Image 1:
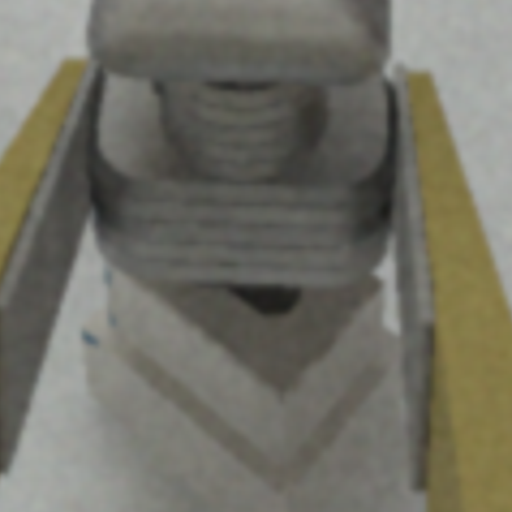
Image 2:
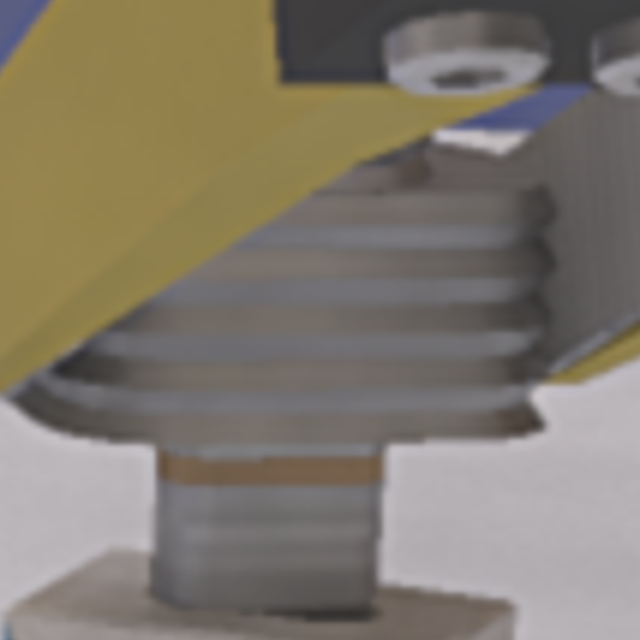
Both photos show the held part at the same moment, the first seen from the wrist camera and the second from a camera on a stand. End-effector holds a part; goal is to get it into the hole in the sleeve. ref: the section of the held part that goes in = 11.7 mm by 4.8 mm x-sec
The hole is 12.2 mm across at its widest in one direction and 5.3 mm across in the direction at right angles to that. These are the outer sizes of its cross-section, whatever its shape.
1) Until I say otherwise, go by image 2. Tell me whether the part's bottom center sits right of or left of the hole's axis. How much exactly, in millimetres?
0 mm
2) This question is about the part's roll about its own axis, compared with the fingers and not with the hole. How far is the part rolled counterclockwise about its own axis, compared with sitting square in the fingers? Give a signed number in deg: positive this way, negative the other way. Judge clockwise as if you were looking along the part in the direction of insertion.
0
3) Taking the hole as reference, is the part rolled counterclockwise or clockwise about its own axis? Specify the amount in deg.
counterclockwise, 37 degrees
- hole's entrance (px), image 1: [244, 268]
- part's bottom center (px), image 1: [244, 267]
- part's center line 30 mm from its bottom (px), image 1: [244, 47]
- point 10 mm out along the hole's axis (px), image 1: [244, 201]
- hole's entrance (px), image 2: [263, 601]
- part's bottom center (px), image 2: [263, 599]
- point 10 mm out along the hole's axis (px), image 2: [274, 408]
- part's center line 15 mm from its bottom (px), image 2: [280, 307]
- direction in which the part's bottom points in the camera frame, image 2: [-0.08, 0.97, 0.24]
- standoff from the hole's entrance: 0 mm
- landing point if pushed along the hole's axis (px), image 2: [263, 601]
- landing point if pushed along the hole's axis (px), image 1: [244, 268]
